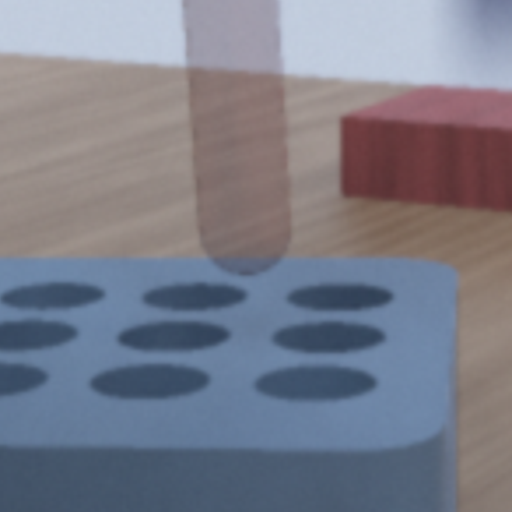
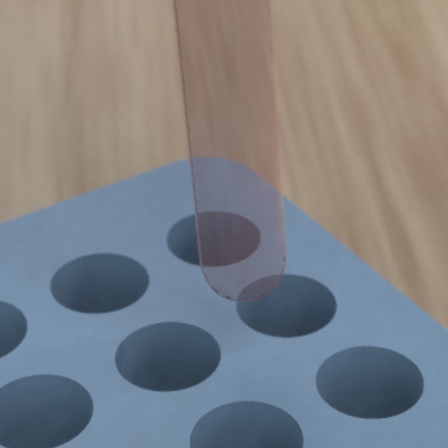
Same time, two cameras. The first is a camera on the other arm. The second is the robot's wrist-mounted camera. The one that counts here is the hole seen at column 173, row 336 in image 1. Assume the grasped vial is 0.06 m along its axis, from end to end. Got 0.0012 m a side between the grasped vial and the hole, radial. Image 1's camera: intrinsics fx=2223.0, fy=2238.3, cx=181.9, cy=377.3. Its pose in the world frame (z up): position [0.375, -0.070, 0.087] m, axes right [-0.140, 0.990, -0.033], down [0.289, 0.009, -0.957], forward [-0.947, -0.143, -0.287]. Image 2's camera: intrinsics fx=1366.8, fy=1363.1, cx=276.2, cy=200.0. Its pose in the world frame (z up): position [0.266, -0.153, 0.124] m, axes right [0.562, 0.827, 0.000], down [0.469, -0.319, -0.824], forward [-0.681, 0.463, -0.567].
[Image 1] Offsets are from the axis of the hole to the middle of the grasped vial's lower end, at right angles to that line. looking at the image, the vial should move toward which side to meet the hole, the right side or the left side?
the left side
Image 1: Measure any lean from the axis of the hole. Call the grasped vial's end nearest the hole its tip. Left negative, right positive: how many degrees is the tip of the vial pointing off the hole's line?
2°
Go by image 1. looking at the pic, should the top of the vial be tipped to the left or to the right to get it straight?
right
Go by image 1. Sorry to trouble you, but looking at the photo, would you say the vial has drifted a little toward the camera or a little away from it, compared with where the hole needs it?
toward
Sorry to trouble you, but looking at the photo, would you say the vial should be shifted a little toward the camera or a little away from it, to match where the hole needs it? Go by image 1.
away
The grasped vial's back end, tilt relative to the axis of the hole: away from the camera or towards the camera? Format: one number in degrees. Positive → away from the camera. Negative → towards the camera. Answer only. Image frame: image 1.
2
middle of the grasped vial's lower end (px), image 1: [248, 273]
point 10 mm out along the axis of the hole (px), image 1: [170, 235]
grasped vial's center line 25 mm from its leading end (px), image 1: [230, 5]
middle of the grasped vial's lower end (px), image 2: [245, 292]
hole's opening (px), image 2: [168, 355]
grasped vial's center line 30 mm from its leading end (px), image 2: [224, 33]
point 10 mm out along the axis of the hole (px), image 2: [163, 280]
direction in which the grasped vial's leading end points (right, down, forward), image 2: [0.05, 0.82, 0.57]
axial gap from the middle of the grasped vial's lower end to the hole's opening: 7 mm
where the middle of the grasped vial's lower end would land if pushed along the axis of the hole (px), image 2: [246, 344]
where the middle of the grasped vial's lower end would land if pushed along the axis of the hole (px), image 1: [249, 345]
